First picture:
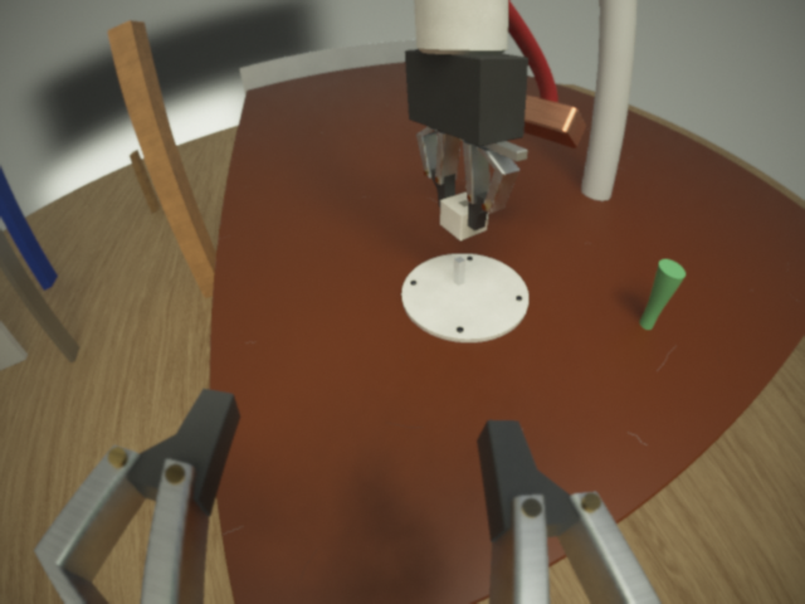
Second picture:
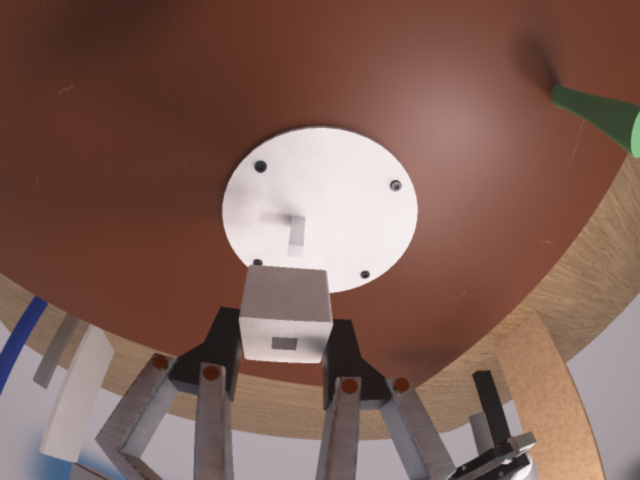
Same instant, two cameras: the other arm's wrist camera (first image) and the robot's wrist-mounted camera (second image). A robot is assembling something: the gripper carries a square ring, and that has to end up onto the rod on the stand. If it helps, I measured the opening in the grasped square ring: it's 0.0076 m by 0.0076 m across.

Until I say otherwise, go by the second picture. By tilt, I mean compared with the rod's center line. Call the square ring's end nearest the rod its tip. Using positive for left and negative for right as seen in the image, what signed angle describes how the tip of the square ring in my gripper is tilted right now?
3°
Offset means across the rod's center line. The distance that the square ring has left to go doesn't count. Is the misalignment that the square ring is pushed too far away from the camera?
No
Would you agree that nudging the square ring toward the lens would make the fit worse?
Yes
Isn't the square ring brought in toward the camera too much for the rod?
Yes
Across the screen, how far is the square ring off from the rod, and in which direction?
2 mm to the left
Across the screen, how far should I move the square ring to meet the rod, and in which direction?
2 mm to the right
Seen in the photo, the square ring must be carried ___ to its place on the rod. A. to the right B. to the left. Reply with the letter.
A
